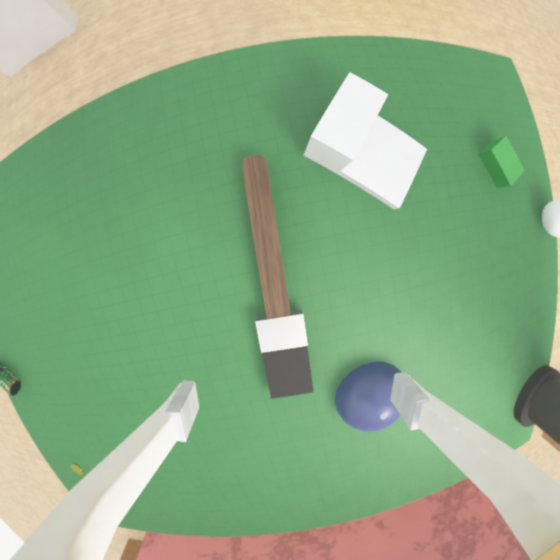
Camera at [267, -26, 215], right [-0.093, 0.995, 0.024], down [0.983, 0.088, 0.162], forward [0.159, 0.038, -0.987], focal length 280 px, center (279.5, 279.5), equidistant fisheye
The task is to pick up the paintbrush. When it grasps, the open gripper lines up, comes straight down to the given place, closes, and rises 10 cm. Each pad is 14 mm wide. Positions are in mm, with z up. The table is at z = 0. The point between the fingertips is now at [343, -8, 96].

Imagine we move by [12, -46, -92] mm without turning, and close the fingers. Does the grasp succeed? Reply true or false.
false

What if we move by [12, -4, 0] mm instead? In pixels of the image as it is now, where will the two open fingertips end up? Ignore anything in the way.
[190, 412] and [379, 406]

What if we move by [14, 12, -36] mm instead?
[230, 386] and [383, 378]

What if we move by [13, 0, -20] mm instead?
[206, 395] and [374, 389]

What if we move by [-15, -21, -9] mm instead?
[163, 355] and [355, 353]
